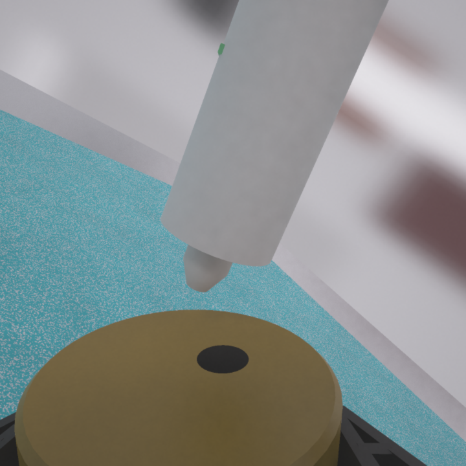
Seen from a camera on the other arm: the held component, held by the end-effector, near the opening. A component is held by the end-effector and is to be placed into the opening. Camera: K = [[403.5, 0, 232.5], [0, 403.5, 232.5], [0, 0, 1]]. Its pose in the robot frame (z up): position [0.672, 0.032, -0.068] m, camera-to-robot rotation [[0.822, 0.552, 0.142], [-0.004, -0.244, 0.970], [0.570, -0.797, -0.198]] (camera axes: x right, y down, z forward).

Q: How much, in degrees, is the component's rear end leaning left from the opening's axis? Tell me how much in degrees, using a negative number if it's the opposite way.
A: -21
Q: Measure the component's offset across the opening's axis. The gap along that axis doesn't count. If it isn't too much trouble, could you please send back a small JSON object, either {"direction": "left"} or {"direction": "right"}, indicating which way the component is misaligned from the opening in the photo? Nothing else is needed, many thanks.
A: {"direction": "left"}
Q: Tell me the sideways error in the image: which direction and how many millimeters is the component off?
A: Left, 4 mm
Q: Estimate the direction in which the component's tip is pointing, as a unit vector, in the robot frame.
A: [0.23, 0.03, -0.97]
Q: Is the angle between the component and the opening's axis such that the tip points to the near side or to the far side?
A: far side
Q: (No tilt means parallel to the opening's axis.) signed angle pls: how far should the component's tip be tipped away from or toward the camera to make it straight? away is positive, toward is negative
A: -3°
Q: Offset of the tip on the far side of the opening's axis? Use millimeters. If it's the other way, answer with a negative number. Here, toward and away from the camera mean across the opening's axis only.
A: 5
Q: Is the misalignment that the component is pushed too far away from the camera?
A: Yes
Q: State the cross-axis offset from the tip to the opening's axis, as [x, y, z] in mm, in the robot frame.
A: [3.9, -4.7, 2.6]
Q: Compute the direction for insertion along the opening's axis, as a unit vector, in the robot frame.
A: [0.56, 0.00, -0.83]
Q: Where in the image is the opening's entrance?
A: [222, 358]
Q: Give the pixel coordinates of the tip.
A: [197, 286]
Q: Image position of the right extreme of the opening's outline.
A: [248, 357]
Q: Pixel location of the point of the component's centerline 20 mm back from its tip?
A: [239, 182]
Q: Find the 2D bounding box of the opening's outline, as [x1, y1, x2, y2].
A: [196, 345, 248, 373]
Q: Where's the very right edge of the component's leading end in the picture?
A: [208, 289]
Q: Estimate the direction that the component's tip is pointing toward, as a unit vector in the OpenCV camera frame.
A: [-0.37, 0.89, 0.25]
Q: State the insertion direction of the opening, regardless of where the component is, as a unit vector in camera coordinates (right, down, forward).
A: [-0.01, 0.97, 0.24]
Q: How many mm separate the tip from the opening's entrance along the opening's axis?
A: 12 mm
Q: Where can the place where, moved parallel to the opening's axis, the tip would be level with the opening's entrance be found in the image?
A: [197, 344]
